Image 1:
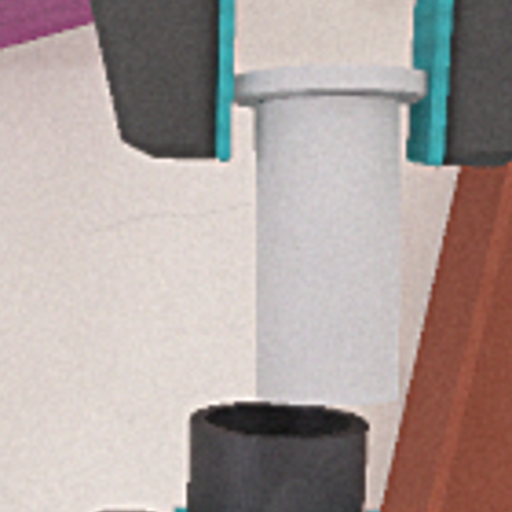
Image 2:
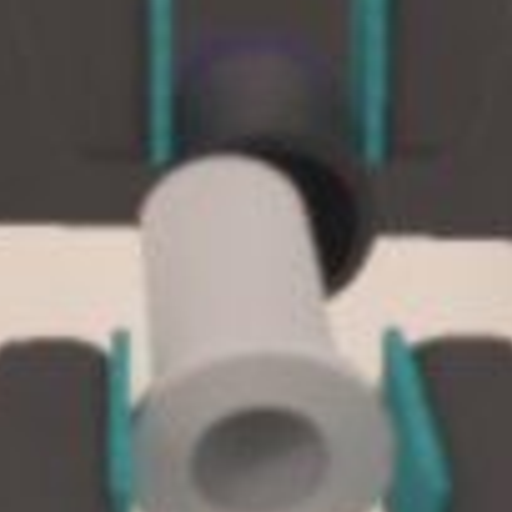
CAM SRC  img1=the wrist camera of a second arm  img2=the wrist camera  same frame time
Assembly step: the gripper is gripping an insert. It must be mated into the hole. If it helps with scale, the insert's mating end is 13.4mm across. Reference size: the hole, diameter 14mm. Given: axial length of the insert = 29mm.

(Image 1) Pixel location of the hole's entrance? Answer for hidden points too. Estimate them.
(278, 419)

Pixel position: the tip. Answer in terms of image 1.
(326, 397)

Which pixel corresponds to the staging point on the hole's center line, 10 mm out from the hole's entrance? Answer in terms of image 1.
(282, 314)

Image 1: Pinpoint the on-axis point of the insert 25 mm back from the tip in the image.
(327, 125)

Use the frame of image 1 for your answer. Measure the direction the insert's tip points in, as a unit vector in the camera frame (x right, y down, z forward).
[0.01, 1.00, 0.10]

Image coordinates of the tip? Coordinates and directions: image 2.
(222, 229)

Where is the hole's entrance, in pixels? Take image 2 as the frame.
(273, 227)

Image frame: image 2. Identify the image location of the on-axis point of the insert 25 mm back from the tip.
(253, 422)

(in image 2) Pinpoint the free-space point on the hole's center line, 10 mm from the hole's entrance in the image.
(284, 284)

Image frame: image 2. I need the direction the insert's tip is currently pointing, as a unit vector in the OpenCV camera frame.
[-0.03, -0.50, 0.87]

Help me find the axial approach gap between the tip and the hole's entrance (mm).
2.5 mm

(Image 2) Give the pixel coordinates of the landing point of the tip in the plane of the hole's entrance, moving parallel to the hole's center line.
(220, 216)

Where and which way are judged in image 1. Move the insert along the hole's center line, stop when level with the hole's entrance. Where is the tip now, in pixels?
(325, 423)

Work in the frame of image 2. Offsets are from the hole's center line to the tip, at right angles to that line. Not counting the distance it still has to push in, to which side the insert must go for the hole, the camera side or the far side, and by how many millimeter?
To the far side, 1.7 mm.

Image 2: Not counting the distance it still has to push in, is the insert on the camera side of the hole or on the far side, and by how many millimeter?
On the camera side, 1.7 mm.

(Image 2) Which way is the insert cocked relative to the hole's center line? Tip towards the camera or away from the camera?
towards

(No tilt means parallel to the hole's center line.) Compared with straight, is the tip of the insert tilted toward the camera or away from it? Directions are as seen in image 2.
The tip is tilted 5.8° toward the camera.

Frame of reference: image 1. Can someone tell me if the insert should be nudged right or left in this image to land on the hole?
It should be nudged left.
